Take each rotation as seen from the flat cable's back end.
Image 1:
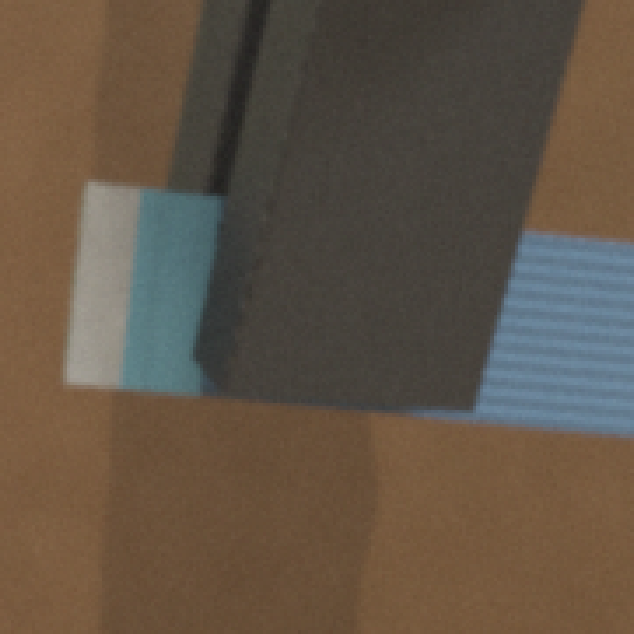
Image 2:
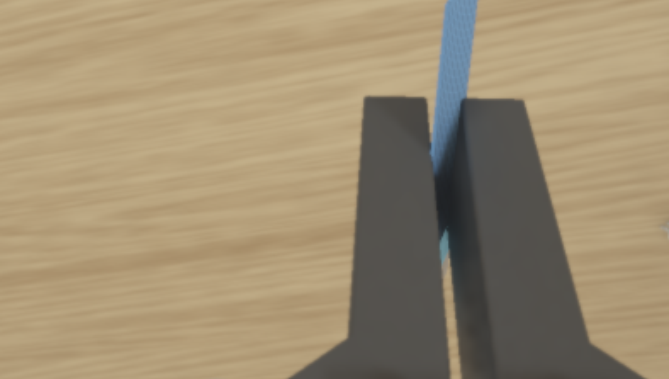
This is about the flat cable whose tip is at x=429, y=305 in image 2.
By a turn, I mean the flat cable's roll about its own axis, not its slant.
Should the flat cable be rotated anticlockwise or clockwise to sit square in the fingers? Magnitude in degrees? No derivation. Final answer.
anticlockwise, 19.2°
